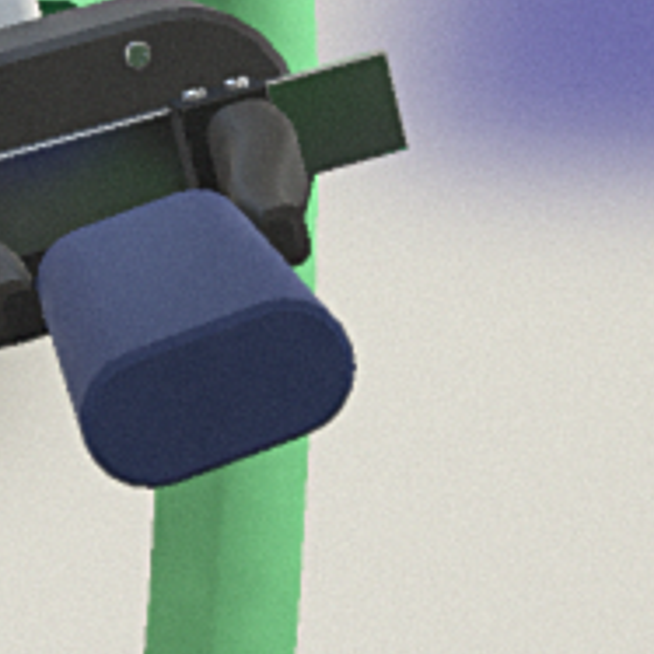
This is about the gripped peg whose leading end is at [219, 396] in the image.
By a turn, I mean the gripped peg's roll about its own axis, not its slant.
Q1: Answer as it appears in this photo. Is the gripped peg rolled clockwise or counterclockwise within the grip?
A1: Counterclockwise

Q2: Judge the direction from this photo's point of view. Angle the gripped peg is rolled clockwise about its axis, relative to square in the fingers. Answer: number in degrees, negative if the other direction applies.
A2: -5
